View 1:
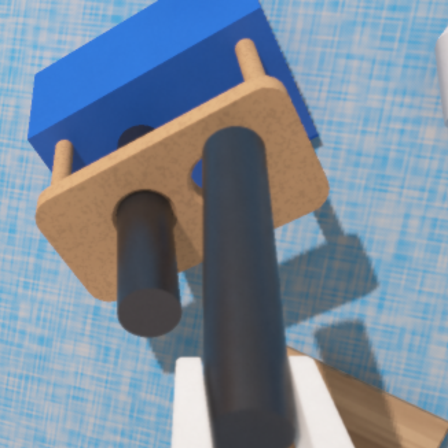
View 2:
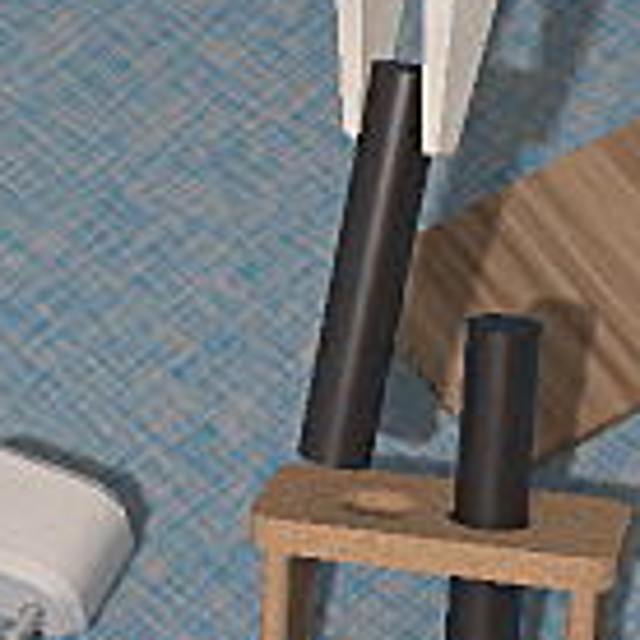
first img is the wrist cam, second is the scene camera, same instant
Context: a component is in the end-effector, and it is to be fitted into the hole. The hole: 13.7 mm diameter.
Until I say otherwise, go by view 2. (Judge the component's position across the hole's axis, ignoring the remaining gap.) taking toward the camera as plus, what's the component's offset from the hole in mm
+9.2 mm

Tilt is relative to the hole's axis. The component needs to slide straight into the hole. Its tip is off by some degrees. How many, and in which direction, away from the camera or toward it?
2.2 degrees, toward the camera.

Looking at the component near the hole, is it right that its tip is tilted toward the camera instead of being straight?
Yes

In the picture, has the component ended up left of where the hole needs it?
Yes

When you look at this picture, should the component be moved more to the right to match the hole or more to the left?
right

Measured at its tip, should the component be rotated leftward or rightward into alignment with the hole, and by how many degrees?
Rightward, 7.3°

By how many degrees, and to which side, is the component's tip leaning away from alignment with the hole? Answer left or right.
7.3 degrees, left
